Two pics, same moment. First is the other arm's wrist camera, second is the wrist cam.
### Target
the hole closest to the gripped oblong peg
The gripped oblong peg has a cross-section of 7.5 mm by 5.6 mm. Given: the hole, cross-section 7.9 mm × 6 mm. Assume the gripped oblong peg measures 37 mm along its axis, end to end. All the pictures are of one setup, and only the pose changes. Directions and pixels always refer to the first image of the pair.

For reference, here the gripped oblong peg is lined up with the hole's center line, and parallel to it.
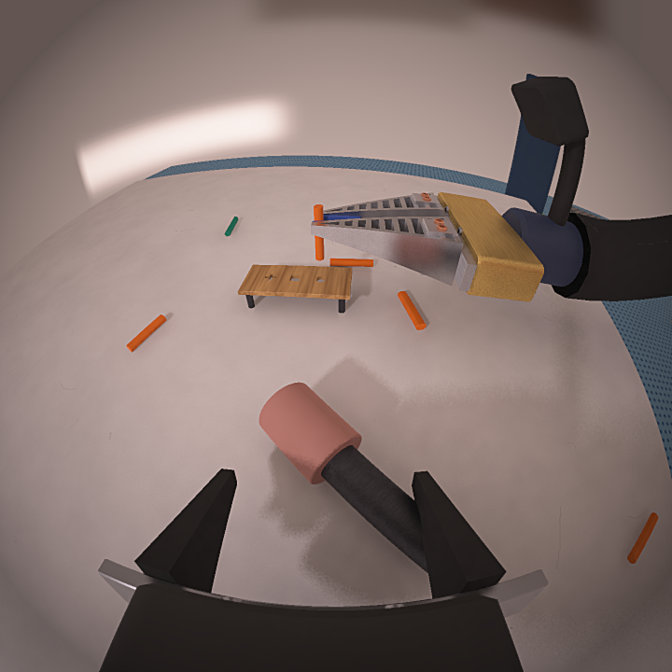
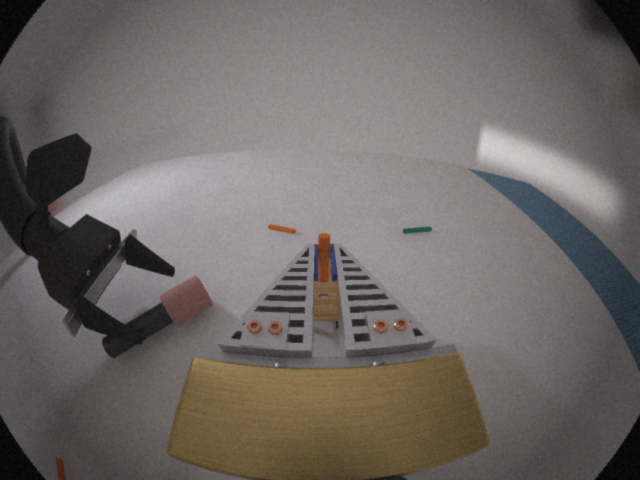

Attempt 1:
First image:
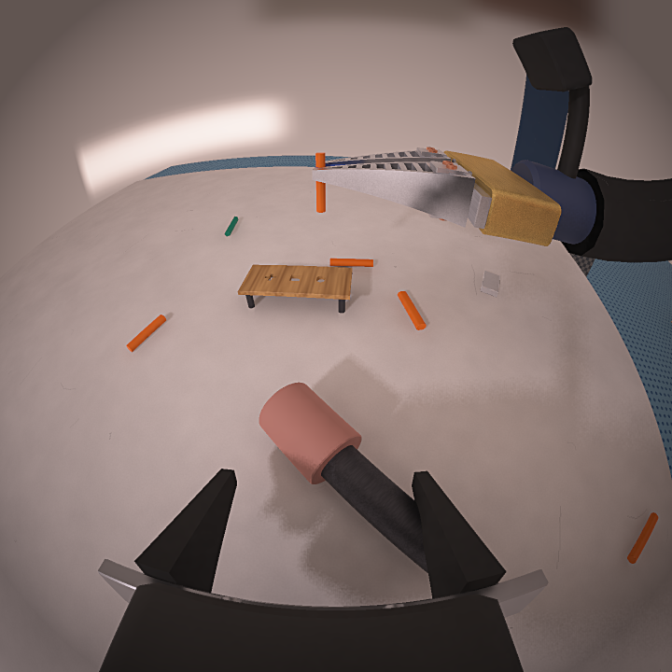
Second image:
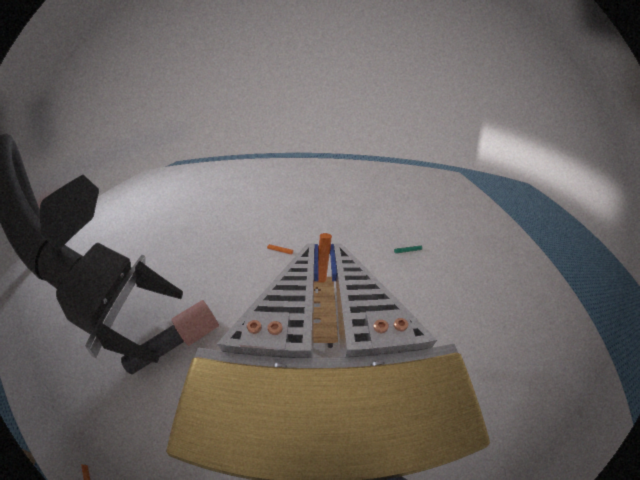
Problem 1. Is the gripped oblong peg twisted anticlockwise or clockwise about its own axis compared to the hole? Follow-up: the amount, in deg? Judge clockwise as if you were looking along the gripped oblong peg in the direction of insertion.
Anticlockwise, 6°

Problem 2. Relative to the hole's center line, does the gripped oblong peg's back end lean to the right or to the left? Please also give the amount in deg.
Right, 1°

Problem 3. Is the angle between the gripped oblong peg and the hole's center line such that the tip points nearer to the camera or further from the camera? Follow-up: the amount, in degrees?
Nearer, 5°
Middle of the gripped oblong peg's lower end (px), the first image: x=321, y=211
